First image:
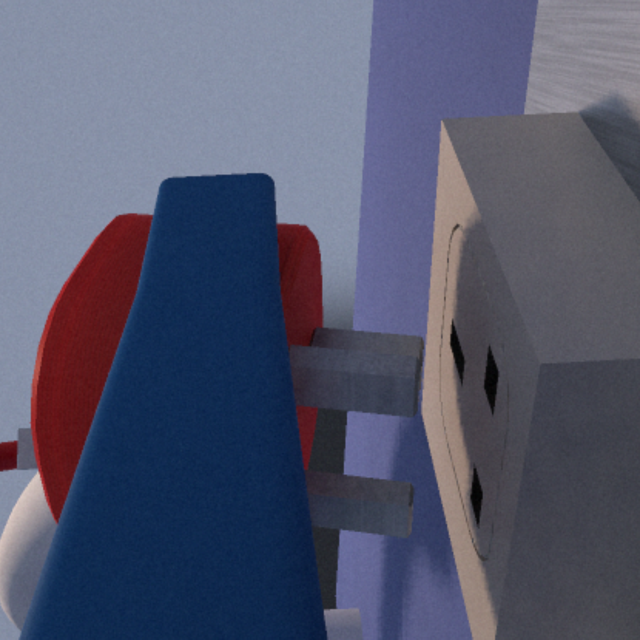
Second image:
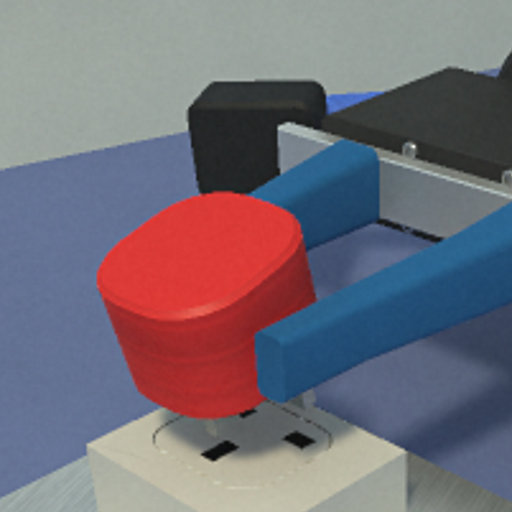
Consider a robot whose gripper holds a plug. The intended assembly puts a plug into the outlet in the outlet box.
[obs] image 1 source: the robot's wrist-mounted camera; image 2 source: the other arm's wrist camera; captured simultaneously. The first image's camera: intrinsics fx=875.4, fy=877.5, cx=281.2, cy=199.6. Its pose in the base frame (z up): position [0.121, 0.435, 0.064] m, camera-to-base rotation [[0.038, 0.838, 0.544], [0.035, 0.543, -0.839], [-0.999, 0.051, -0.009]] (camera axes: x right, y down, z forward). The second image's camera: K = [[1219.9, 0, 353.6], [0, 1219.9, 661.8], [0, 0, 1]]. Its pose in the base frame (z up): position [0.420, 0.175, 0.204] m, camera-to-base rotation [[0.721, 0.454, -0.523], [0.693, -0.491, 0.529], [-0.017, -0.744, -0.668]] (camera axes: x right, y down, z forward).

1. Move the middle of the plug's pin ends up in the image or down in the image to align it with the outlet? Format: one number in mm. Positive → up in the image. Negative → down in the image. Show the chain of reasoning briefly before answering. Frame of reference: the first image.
Tip at (419, 400), outlet at (467, 388)
Gap along the axis ≈ 7.2 mm
Pushed straight in, it lands at (471, 398)
Its miss has a component of 9.6 px down in the image
Scale that way ≈ 7.4 px/mm
Offset = 9.6 / 7.4 = 1.3 mm
So: 1.3
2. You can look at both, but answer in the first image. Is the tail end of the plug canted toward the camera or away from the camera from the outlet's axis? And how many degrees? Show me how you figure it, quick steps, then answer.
If it were straight, the plug would be seen about 81° from end-on
It's seen about 91° from end-on
Its tail end leans 91 - 81 = 10° away from the camera, so its tip points toward the camera
So: away, 10°
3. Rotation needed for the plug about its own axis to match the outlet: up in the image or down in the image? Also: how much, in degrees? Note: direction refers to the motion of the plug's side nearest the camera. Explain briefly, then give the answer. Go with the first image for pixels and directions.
Across its tip, its midline runs from (415, 473) to (423, 319)
Matched to the outlet, that would run from (416, 469) to (423, 322)
So it's rolled about 3° up in the image
So: down, 3°
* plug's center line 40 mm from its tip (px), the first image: (143, 372)
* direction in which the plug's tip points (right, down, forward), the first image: [0.98, 0.06, -0.18]
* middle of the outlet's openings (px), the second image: (242, 439)
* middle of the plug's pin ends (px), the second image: (245, 410)
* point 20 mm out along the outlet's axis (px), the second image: (235, 368)
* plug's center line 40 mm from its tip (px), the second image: (204, 274)
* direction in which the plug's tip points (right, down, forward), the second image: [0.16, 0.61, 0.77]
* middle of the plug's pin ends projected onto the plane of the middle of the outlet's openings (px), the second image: (247, 435)
